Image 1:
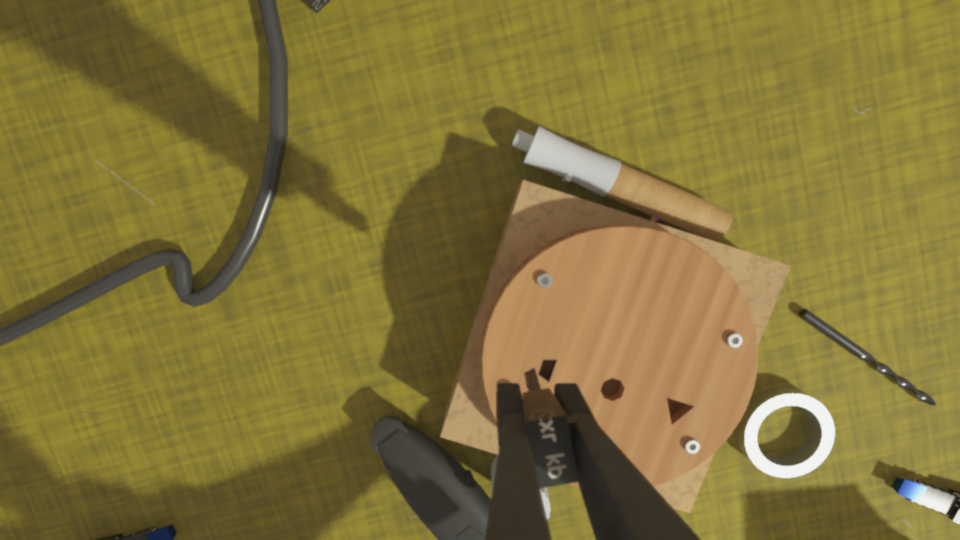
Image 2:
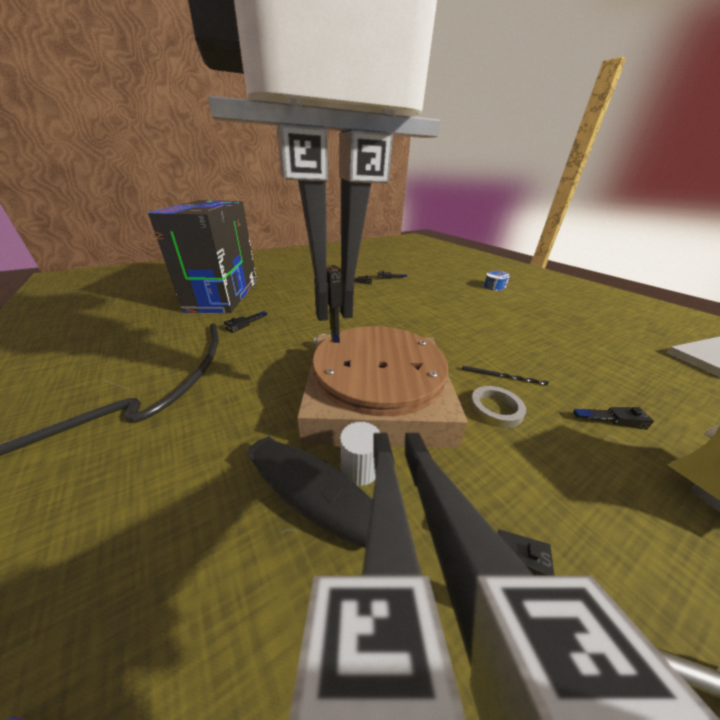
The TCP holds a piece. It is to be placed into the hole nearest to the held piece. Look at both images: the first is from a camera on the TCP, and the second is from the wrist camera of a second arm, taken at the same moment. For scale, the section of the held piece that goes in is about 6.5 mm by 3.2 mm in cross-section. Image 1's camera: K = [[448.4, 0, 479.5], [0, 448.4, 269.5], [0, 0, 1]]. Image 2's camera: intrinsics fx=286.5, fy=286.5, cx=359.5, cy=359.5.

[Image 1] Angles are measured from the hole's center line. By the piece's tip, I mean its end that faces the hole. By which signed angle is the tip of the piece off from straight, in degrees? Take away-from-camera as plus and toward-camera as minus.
+3°
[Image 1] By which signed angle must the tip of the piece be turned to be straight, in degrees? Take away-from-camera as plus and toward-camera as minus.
-3°
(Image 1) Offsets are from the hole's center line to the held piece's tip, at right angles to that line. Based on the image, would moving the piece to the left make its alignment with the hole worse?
Yes
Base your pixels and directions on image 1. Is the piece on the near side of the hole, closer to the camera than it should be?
Yes
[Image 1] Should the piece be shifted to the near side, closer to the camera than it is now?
No
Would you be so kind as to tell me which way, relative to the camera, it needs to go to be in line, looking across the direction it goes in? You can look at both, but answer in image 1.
Away from the camera
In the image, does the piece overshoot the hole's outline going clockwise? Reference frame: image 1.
No.
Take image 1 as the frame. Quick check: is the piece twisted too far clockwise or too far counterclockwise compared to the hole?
counterclockwise
